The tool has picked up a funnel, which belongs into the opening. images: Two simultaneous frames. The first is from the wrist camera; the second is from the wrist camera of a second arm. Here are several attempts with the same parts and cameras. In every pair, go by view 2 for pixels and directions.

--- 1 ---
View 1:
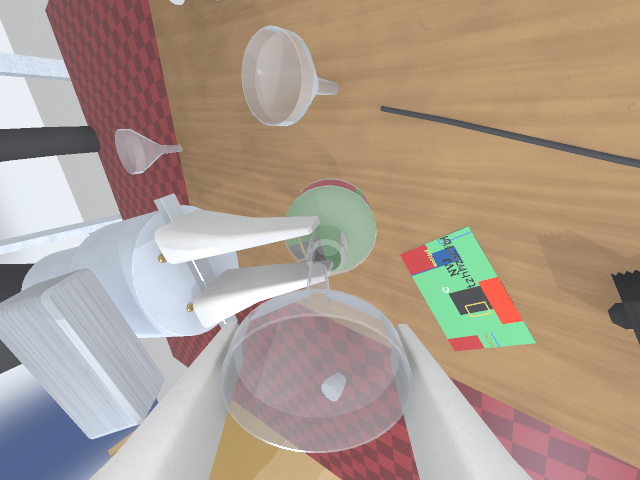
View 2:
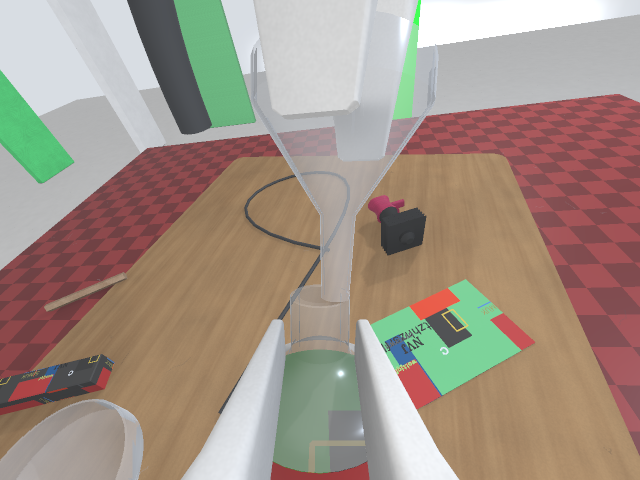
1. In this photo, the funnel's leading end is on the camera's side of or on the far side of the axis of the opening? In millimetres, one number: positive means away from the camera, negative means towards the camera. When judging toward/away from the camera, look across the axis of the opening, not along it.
-5.3
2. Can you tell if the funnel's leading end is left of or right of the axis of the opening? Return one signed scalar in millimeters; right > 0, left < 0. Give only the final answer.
4.8
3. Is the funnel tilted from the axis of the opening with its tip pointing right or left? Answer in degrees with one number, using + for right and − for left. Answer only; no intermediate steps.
-1
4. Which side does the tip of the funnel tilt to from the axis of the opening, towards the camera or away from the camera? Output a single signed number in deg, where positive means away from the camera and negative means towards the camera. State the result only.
-4
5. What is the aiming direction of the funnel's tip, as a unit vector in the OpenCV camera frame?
[-0.02, 0.99, 0.12]

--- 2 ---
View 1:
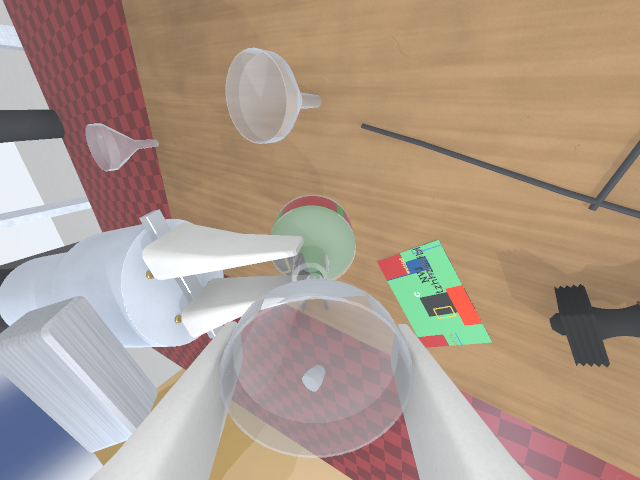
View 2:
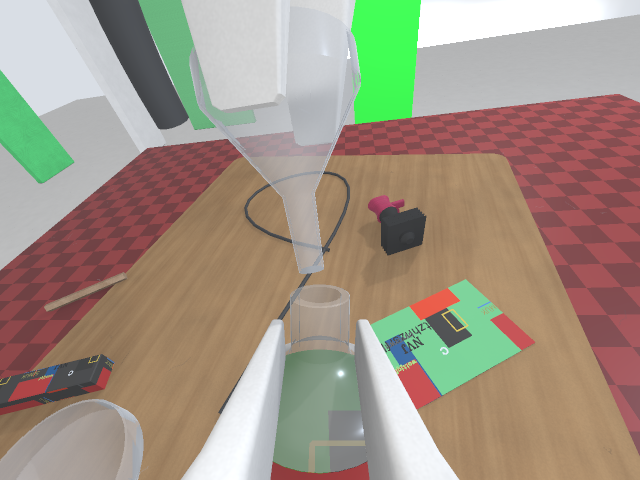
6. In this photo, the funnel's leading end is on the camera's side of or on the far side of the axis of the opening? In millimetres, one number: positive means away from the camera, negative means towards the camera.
3.4
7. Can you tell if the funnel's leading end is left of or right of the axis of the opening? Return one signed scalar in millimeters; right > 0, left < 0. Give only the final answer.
-2.7
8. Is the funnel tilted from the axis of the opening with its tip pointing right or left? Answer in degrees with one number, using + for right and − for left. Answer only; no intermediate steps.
9
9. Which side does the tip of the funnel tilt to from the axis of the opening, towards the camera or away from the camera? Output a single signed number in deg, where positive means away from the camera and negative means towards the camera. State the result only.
-5
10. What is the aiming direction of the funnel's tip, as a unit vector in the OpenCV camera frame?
[0.17, 0.98, 0.10]

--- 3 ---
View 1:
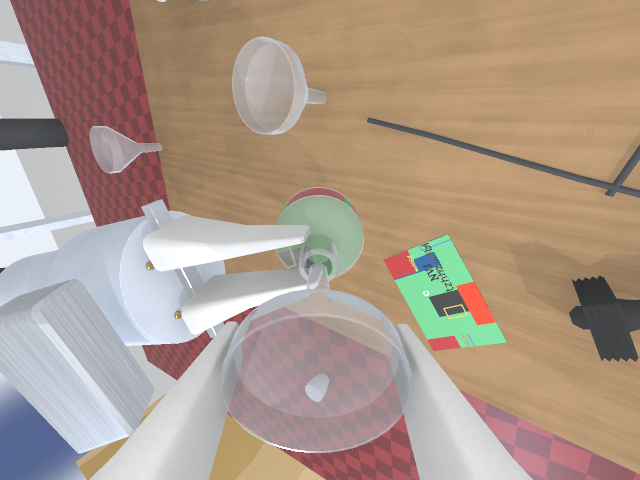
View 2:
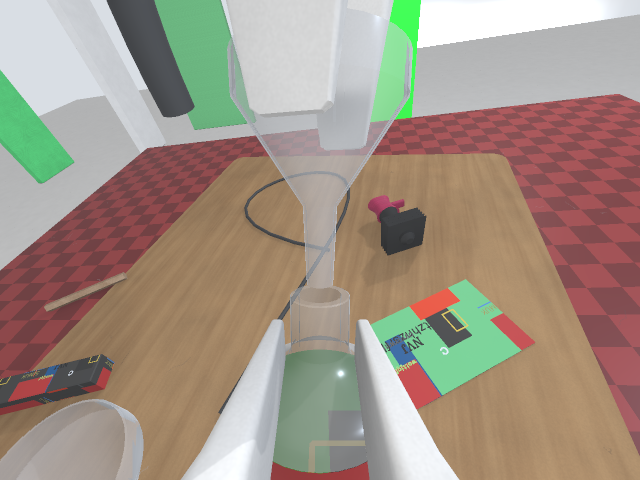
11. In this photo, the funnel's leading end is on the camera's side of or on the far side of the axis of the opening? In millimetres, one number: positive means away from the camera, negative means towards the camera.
0.0
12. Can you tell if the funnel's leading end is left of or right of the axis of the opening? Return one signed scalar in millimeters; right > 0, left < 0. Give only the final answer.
0.0
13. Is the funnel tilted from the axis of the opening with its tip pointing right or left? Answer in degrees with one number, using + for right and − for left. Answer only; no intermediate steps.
0
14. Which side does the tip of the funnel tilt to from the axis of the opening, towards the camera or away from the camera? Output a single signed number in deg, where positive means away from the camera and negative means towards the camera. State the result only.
0
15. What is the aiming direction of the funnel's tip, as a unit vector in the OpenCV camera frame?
[0.00, 0.98, 0.18]

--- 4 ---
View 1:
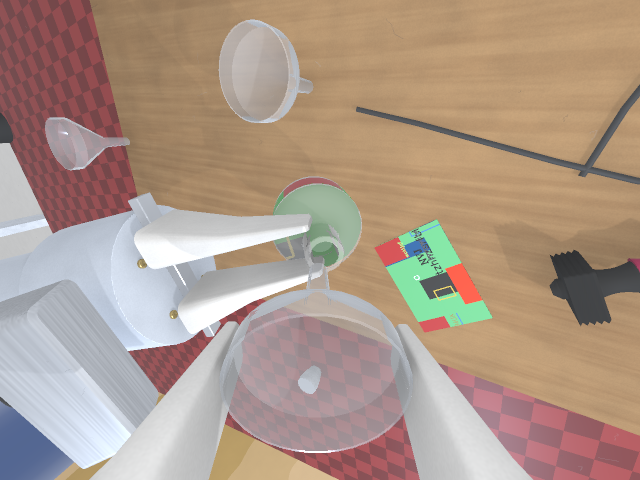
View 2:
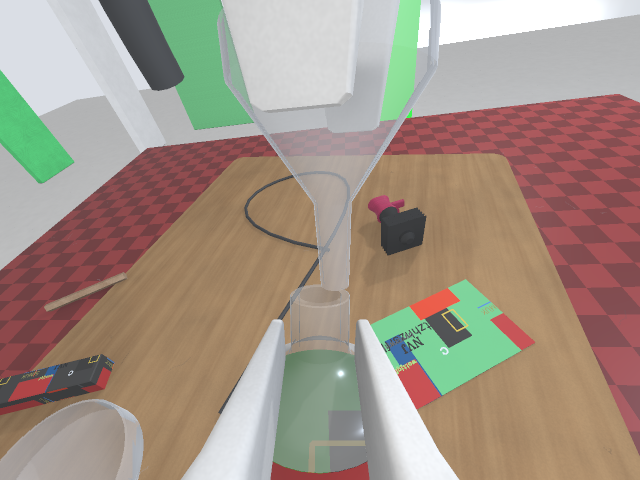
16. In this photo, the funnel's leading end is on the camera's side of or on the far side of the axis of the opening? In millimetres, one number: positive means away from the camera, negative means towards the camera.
-5.0
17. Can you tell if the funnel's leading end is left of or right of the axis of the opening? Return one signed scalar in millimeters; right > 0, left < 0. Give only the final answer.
4.7
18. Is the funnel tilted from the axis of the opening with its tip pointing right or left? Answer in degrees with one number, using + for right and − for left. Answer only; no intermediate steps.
2
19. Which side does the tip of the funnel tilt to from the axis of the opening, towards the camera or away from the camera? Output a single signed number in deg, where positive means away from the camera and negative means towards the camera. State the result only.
6
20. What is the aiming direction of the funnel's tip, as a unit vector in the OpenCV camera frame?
[0.04, 0.96, 0.29]

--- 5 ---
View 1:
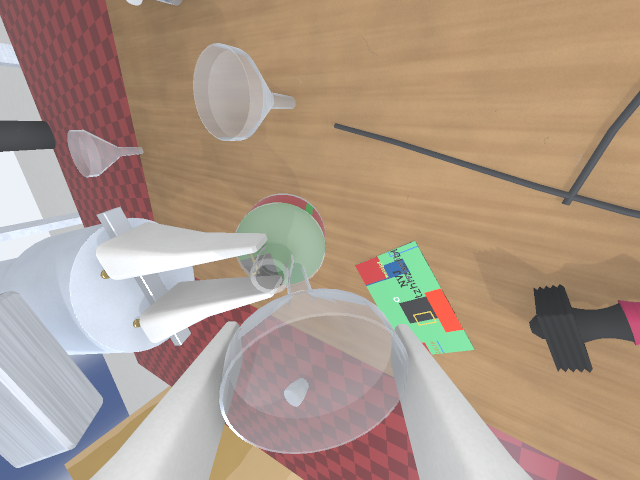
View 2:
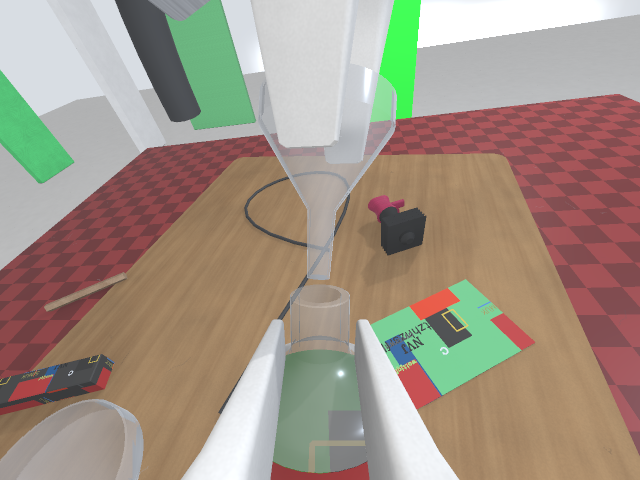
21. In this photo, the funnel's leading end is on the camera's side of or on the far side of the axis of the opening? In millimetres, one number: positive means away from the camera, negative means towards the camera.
13.2
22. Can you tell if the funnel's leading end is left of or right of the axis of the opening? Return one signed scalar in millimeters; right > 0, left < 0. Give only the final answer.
-0.6
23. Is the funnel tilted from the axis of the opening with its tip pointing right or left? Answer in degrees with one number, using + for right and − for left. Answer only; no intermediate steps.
-3
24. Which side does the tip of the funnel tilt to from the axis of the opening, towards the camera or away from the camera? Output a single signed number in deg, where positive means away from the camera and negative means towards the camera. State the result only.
-10
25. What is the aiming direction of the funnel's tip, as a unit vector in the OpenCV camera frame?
[-0.05, 1.00, 0.01]

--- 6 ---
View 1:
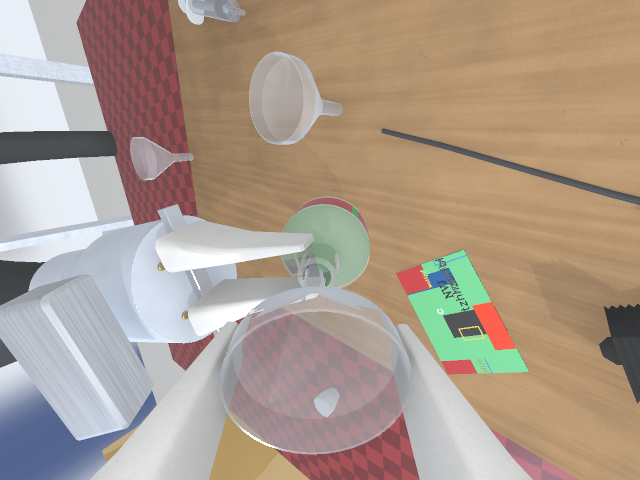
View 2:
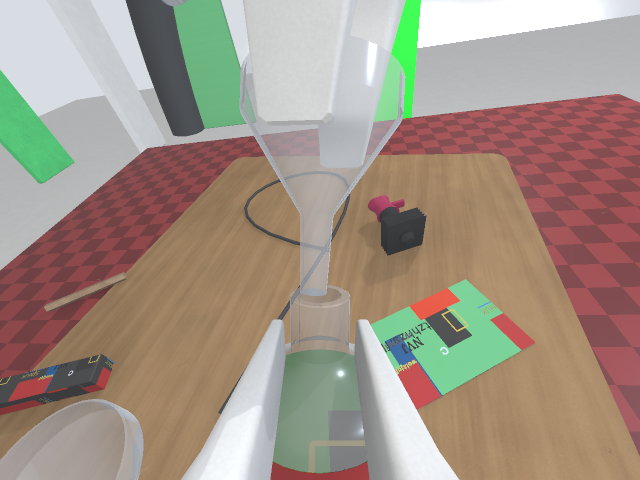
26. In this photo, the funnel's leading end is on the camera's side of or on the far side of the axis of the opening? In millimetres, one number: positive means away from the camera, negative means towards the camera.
-0.7
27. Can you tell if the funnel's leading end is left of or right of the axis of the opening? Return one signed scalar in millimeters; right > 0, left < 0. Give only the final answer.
-2.2
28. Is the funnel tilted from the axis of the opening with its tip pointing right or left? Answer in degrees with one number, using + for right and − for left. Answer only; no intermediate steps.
-3
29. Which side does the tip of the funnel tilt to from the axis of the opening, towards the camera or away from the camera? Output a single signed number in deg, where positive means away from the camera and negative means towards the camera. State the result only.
-8
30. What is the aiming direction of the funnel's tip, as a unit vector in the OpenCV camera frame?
[-0.05, 1.00, 0.04]
